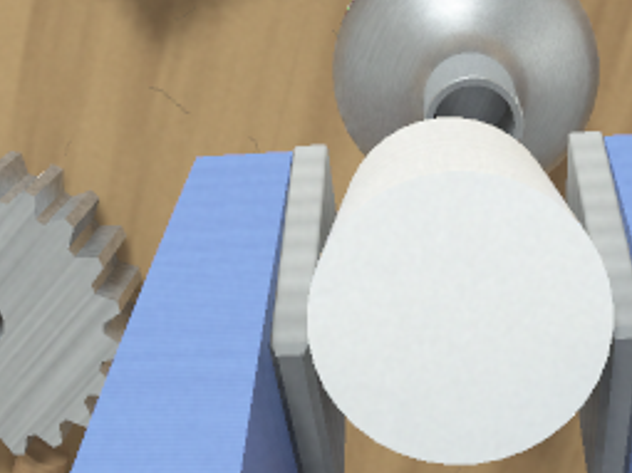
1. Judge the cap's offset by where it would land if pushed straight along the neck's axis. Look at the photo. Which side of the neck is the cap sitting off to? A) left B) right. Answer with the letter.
A
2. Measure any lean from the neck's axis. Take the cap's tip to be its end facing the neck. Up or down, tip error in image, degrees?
Down 8.0°
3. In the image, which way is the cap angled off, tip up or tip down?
Tip down
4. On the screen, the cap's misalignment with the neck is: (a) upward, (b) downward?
(a) upward
